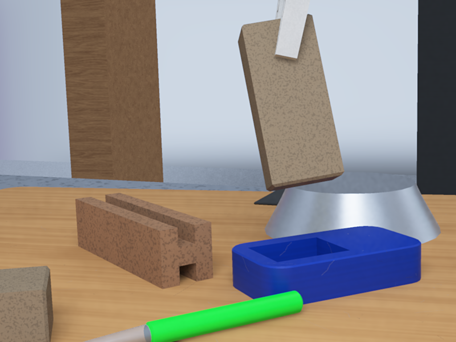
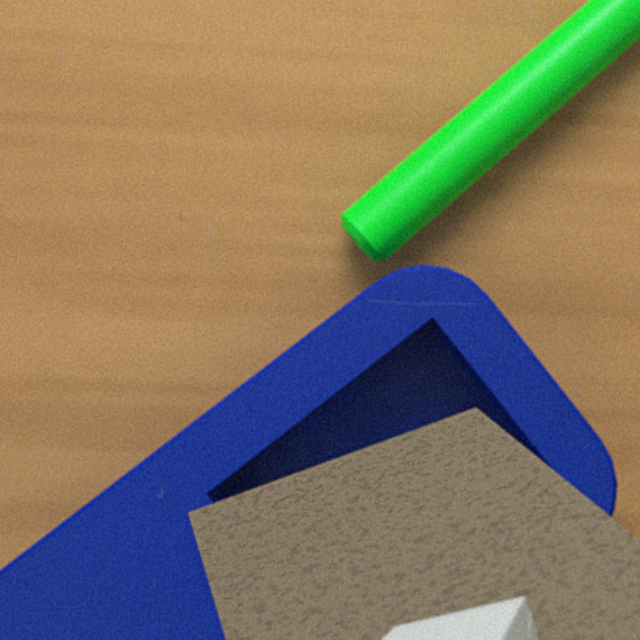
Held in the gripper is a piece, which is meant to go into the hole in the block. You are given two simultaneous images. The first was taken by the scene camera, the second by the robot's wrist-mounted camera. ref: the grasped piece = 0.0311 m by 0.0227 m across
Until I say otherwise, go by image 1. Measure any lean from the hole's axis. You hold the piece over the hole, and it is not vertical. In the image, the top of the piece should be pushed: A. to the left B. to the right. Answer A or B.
B

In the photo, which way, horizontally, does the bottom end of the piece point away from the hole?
Right

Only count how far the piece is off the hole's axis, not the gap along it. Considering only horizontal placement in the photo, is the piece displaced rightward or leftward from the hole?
It's displaced rightward.

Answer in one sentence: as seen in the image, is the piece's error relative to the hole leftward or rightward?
Its error is rightward.

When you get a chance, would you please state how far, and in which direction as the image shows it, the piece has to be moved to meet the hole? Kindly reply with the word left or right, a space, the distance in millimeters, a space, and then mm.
left 3.3 mm

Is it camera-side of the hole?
No.

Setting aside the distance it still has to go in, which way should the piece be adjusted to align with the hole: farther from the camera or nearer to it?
Nearer

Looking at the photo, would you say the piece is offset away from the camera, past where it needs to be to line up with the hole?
Yes

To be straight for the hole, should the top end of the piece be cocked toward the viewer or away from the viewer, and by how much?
Toward the viewer, 14°

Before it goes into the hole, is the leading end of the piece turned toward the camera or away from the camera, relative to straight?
toward

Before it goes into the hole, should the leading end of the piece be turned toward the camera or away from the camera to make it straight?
away
